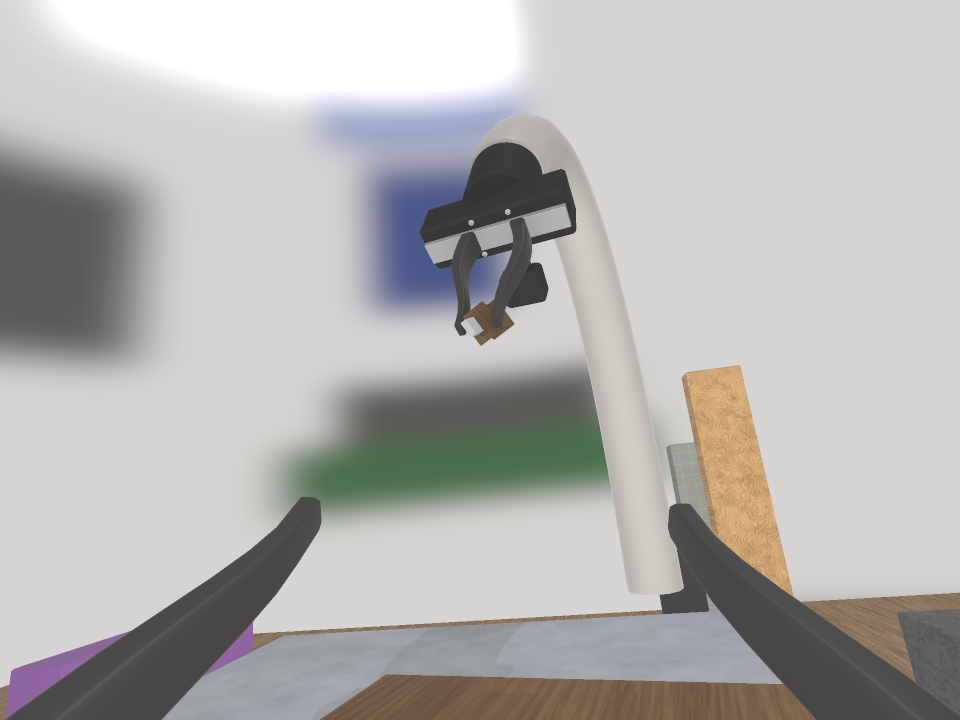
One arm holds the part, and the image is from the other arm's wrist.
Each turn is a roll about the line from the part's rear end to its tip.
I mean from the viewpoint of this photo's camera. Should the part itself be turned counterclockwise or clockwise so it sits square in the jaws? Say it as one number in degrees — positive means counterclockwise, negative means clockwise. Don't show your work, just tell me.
-25
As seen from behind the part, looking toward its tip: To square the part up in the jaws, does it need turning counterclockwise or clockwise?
counterclockwise
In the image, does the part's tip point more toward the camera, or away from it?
toward
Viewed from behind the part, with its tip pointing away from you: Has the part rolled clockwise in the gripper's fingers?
yes
